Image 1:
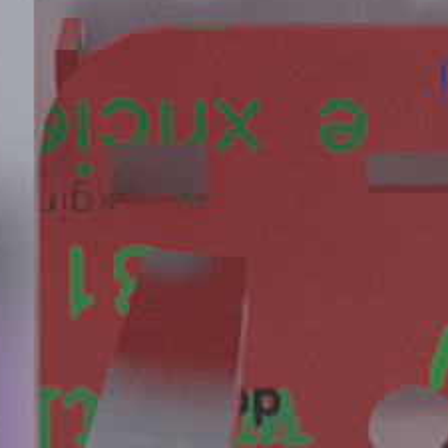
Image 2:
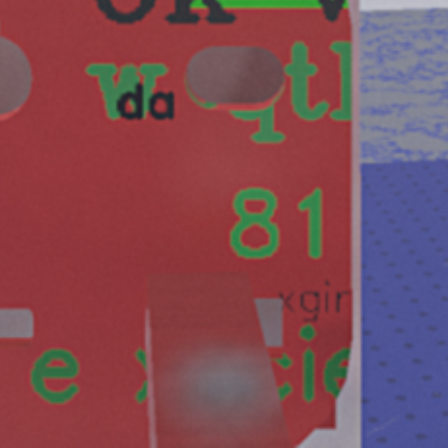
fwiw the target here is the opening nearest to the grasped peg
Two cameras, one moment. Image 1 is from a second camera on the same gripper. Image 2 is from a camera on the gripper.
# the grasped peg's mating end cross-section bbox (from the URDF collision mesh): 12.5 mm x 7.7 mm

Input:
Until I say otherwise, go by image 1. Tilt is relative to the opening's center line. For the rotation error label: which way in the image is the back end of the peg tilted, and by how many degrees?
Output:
Left, 7.2°
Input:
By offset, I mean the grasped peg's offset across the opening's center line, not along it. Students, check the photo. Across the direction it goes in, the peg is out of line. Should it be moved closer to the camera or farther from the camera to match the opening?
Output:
Closer
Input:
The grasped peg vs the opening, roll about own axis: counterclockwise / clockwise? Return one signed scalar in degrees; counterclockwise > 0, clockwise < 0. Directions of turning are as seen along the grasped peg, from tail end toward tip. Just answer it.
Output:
-1.6
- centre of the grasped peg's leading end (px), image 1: [196, 285]
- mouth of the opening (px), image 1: [158, 173]
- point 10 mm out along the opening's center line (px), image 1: [160, 199]
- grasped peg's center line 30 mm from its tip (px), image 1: [172, 409]
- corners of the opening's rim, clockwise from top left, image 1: [110, 142], [207, 142], [207, 203], [110, 203]
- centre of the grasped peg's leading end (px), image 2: [196, 303]
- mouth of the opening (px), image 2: [235, 328]
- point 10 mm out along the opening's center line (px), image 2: [232, 363]
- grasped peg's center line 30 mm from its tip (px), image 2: [214, 424]
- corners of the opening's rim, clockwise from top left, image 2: [187, 299], [282, 299], [282, 358], [187, 358]
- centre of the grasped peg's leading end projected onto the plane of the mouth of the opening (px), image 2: [203, 260]
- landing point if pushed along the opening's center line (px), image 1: [191, 242]
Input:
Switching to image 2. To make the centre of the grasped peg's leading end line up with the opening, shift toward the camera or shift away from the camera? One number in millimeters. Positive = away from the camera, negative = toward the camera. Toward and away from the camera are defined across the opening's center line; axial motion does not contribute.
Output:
9
